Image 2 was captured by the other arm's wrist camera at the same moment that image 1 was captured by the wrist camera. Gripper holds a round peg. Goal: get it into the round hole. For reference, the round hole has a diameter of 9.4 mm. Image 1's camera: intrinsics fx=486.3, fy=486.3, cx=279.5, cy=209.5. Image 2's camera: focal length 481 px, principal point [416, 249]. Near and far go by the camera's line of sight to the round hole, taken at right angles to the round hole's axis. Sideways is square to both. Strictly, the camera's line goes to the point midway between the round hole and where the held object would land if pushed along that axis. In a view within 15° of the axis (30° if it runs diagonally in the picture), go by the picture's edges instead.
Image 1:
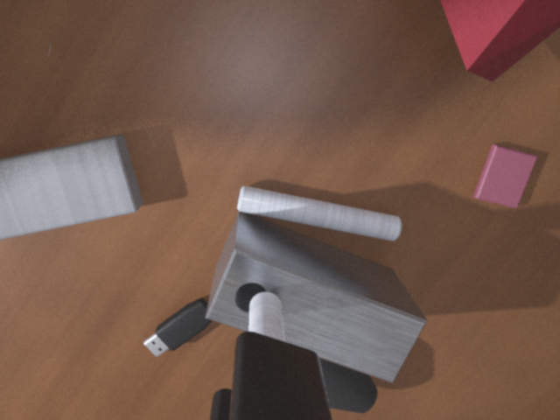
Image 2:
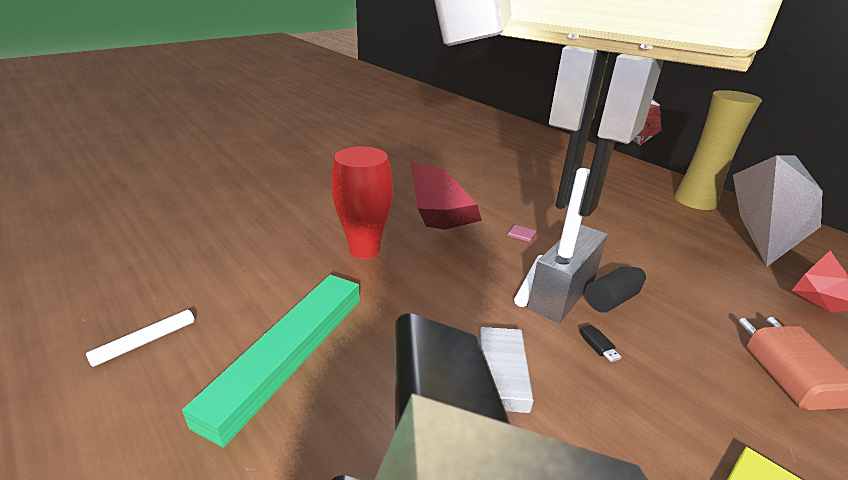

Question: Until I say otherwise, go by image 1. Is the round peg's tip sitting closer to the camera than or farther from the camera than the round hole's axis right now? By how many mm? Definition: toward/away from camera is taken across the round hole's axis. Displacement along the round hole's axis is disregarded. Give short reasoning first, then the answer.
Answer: Image 1: tip at [265, 305], round hole at [252, 298]
Image 2: tip at [564, 254], round hole at [562, 260]
Let g be the gap along the axis, d the offset away from image 1's camera, and s the offset to the right in image 1
s ≈ 3.9 mm
In image 1 it looks 1.9 mm out along the axis: 0.44 g + 0.9 d - 0.03 s = 1.9
In image 2 it looks 3.7 mm out along the axis: 0.84 g + 0.06 d + 0.54 s = 3.7
Solving: g = 1.8 mm, d = 1.4 mm
Answer: 1.4 mm farther
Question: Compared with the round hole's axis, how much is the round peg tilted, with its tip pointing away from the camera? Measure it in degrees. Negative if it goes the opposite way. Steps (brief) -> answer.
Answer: If it were straight, the round peg would be seen about 27° from end-on
It's seen about 27° from end-on
Its back end leans 27 - 27 = 0°
Answer: 0
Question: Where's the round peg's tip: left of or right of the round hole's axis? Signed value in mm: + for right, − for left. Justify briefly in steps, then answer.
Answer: Tip at [265, 305], round hole at [252, 298]
Gap along the axis ≈ 1.8 mm
Pushed straight in, it lands at [265, 302]
Its miss has a component of 13.4 px right
Scale that way ≈ 3.47 px/mm
Offset = 13.4 / 3.47 = 3.9 mm
Answer: 3.9
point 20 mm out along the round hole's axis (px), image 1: [251, 334]
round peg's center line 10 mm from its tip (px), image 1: [266, 322]
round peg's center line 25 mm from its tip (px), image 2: [573, 220]
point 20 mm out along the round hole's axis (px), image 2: [568, 233]
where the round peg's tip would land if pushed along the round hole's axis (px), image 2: [564, 257]
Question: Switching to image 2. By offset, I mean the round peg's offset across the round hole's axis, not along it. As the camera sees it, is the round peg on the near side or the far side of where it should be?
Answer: the far side
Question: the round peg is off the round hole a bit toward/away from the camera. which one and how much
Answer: away, 4.0 mm
